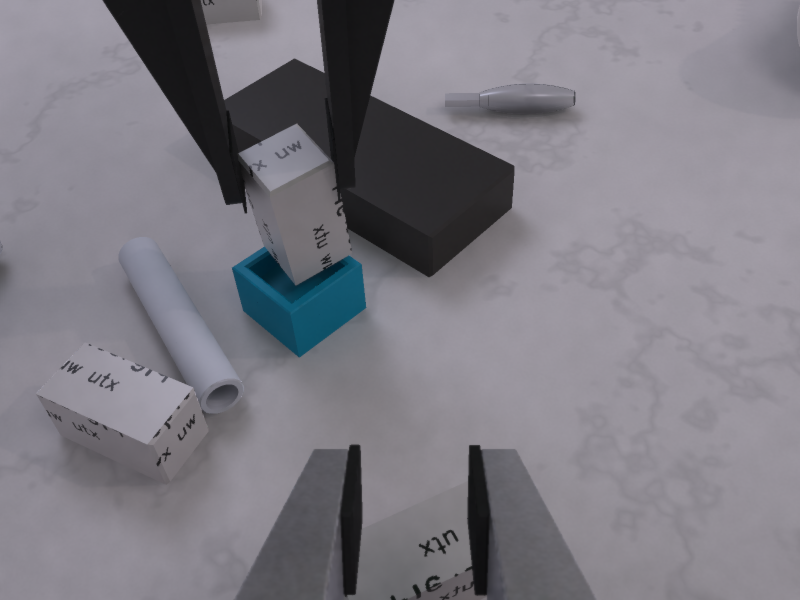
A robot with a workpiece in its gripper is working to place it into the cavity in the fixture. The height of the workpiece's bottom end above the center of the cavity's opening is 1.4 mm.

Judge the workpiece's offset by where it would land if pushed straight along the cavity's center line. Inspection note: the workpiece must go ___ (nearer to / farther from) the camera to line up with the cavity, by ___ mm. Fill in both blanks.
Nearer to, 3.2 mm
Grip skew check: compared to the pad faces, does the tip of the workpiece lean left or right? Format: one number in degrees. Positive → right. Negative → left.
+4
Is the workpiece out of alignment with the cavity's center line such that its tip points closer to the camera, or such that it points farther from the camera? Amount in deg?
6° farther
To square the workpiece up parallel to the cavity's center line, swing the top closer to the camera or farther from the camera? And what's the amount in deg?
6° farther
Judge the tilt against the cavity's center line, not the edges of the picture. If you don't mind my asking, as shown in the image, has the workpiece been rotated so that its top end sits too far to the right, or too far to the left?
Its top end sits 3° too far to the left.
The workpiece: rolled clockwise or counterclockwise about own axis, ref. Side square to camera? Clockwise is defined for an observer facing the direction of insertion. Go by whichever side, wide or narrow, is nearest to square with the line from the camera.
counterclockwise
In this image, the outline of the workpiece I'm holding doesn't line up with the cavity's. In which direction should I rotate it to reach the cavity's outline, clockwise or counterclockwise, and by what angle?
Counterclockwise, 11°.
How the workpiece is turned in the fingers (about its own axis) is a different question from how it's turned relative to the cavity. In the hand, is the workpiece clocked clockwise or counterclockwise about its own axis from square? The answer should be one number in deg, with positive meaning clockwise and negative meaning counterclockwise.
-25
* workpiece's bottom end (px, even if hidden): [308, 251]
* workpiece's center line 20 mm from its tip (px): [295, 202]
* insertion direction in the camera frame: [0.04, 0.68, 0.74]
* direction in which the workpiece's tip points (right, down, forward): [0.08, 0.59, 0.80]
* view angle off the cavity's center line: 46°
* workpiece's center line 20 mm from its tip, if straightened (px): [298, 196]
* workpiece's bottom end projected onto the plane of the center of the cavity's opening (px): [308, 254]
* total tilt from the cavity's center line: 7°
